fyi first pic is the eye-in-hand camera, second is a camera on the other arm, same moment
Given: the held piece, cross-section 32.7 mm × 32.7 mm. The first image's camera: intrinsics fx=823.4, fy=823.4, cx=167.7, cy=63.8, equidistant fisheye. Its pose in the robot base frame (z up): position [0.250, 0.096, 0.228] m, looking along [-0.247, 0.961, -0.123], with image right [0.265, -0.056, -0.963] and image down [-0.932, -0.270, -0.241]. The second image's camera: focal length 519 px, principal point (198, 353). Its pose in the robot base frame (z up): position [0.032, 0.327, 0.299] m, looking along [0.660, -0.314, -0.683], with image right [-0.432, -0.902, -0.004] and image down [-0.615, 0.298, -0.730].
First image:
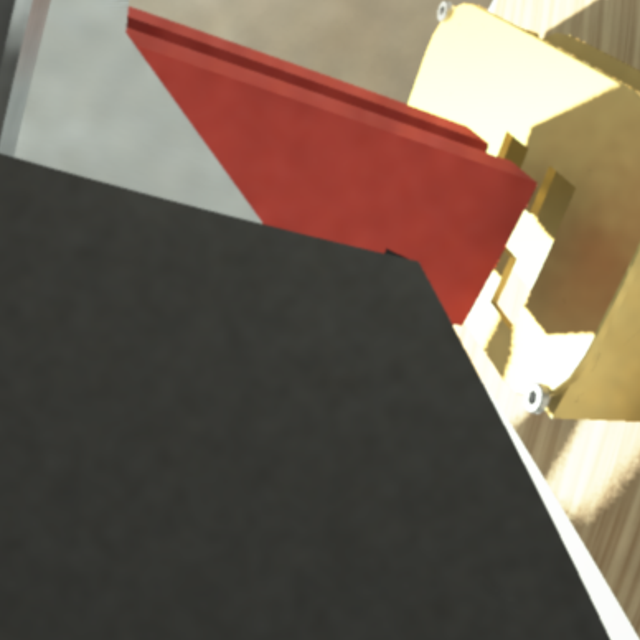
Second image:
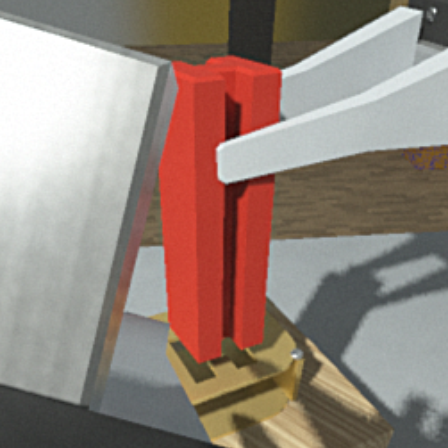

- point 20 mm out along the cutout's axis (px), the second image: (212, 319)
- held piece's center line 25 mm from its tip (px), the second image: (214, 290)
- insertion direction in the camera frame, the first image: [0.96, 0.24, 0.12]
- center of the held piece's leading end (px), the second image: (214, 336)
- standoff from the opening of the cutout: 10.2 mm

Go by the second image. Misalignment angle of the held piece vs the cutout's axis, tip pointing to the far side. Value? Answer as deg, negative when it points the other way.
-5

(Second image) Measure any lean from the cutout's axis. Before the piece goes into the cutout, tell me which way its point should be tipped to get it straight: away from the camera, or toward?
Away
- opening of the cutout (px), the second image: (212, 351)
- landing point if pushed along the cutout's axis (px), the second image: (214, 351)
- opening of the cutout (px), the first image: (510, 225)
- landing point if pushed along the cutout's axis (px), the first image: (509, 230)
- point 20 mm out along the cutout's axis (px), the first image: (431, 209)

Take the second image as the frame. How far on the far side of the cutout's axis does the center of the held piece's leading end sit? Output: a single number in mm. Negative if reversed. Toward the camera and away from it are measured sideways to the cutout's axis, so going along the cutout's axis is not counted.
-0.6

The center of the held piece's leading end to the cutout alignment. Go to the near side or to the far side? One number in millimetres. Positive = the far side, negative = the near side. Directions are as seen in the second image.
0.6
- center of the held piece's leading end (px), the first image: (470, 222)

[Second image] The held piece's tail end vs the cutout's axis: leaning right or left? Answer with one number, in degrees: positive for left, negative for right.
1
